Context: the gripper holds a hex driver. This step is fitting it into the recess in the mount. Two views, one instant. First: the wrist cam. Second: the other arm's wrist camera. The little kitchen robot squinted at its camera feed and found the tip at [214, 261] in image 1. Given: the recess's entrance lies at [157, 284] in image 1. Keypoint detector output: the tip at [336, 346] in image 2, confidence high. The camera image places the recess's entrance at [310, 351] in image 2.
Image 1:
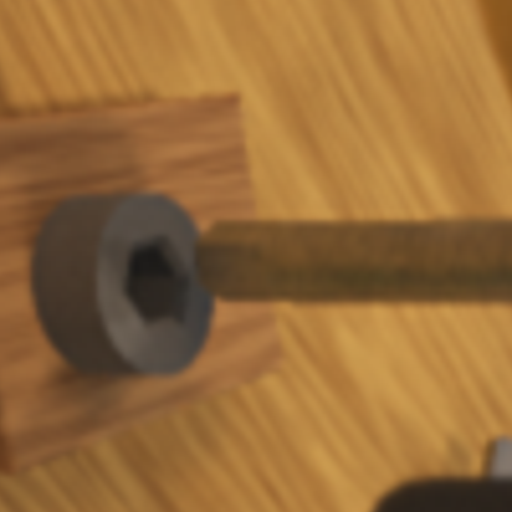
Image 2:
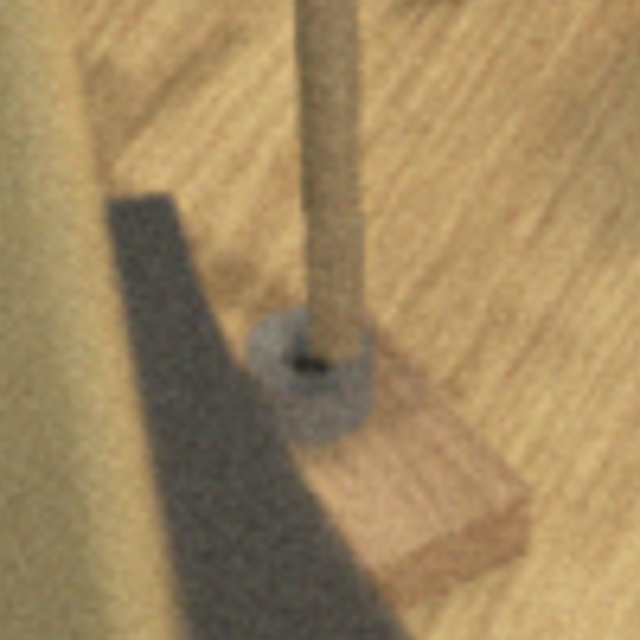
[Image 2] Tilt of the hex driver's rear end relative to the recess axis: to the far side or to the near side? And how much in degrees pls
0.9° to the near side
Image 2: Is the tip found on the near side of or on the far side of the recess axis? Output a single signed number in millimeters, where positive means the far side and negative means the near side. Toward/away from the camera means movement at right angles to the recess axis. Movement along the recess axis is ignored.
-3.3
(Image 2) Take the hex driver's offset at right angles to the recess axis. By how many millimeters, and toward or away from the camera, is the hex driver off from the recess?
3.3 mm toward the camera.
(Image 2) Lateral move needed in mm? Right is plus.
-3.9 mm
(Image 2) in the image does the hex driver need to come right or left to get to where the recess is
left
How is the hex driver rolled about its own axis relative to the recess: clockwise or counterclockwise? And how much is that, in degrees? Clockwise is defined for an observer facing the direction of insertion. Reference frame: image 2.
23.1° counterclockwise
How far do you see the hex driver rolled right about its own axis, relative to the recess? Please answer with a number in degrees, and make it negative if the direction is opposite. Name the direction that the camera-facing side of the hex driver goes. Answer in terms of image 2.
23.1
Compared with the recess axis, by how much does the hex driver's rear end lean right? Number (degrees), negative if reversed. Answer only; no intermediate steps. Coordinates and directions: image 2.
-1.6
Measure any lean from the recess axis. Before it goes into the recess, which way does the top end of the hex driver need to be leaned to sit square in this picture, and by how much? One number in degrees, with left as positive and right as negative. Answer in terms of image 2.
-1.6°
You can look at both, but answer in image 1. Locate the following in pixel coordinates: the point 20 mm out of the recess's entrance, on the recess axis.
[303, 281]
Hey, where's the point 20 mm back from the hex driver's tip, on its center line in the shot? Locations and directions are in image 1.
[364, 262]
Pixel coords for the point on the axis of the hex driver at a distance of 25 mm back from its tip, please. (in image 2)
[333, 221]
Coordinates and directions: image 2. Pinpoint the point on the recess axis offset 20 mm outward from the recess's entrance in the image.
[310, 253]
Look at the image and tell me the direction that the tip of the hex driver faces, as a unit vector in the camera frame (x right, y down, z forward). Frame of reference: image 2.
[0.07, 0.70, 0.71]
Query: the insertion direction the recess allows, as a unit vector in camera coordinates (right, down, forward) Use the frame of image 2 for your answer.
[0.04, 0.71, 0.71]
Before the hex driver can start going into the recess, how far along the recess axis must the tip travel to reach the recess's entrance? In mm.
4.4 mm
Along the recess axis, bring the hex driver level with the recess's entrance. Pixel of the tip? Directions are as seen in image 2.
[336, 368]
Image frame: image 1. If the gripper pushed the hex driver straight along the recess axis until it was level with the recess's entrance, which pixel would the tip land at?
[183, 261]
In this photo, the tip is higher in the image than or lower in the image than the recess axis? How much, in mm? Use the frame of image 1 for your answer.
2.3 mm higher
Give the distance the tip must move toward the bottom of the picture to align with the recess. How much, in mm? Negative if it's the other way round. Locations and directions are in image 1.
2.3
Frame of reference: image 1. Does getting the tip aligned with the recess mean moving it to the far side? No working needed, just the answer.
no
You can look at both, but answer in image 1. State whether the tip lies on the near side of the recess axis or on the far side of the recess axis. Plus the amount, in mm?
4.6 mm to the far side
